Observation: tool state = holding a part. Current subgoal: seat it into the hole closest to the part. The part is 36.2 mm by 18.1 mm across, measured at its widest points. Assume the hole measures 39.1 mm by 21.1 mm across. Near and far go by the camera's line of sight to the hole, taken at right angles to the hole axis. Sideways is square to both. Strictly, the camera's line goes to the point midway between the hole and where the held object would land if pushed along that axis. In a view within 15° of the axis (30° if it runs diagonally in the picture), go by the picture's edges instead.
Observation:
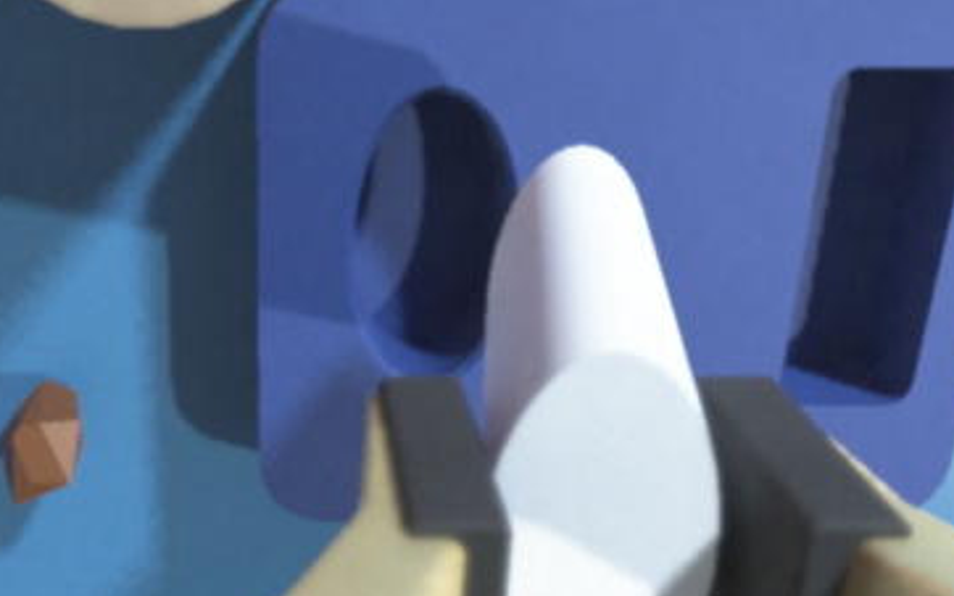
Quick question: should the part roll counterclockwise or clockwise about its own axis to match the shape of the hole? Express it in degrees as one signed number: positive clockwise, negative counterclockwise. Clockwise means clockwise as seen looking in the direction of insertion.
0
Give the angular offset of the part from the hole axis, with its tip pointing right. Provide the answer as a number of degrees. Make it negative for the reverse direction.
9
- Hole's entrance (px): [432, 245]
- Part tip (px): [565, 302]
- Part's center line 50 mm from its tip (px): [588, 510]
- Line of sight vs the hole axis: 17 degrees
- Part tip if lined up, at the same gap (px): [455, 303]
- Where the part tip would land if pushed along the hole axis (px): [529, 245]
